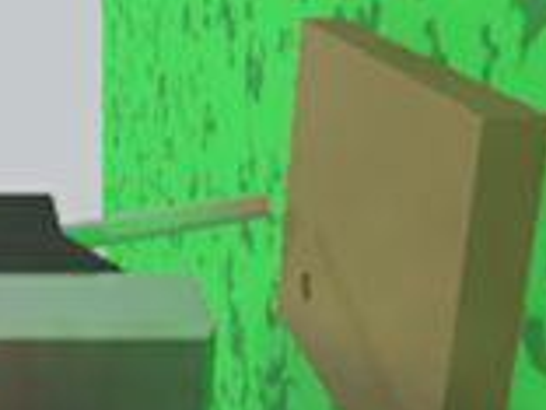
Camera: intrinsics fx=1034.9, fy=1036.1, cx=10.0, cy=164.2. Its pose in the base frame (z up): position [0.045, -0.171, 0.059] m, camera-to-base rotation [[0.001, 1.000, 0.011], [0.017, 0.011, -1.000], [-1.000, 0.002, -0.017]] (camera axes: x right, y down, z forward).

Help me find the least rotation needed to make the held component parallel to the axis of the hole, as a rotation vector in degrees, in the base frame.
[6, -9, 0]
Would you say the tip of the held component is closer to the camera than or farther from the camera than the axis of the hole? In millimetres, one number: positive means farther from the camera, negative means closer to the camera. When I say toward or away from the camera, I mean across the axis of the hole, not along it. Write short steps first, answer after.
Leading end at (267, 204), hole at (306, 287)
Gap along the axis ≈ 5.8 mm
Pushed straight in, it lands at (302, 203)
Its miss has a component of 1.9 px farther from the camera
Scale that way ≈ 1.81 px/mm
Offset = 1.9 / 1.81 = 1.0 mm
So: 1.0
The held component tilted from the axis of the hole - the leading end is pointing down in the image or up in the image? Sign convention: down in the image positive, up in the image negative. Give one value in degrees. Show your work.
Leading end at (267, 204)
30 mm back along its center line: (91, 234)
If it were straight, that would be at (86, 204)
The difference has a component of 30.8 px down in the image
At about 6.1 px/mm, that's 30.8 / 6.1 = 5.0 mm
Its back end leans asin(5.0 / 30) = 10° that way, so its leading end points up in the image
So: -10
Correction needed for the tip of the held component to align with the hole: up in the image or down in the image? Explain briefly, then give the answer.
Leading end at (267, 204), hole at (306, 287)
Gap along the axis ≈ 5.8 mm
Pushed straight in, it lands at (302, 203)
Its miss has a component of 83.1 px up in the image
Scale that way ≈ 6.08 px/mm
Offset = 83.1 / 6.08 = 13.7 mm
So: down
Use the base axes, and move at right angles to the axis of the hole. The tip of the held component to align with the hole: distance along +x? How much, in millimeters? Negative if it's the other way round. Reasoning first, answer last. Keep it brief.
Move down in the image ≈ 13.7 mm, along [1.00, 0.09, 0.00]
Move farther from the camera ≈ -1.0 mm, along [0.09, -1.00, 0.00]
x: 13.7 × 1.0 + -1.0 × 0.09 = 13.6 mm
So: 13.6
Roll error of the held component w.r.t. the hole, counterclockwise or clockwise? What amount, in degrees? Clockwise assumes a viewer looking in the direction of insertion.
Unclear from this view: somewhere between 43° clockwise and 13° counterclockwise. I'd look again from closer, or from another side.
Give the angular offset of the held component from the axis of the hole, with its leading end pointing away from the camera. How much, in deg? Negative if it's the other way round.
5
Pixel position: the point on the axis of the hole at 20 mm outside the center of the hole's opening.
(184, 287)
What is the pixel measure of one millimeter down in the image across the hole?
6.1
